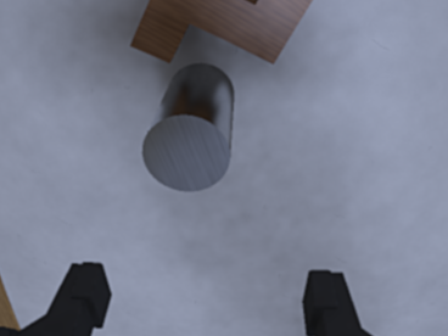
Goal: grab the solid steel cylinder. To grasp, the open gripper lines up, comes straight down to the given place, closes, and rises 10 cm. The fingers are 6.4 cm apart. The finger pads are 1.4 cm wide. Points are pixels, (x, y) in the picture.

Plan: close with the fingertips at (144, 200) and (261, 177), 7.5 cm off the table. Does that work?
No.
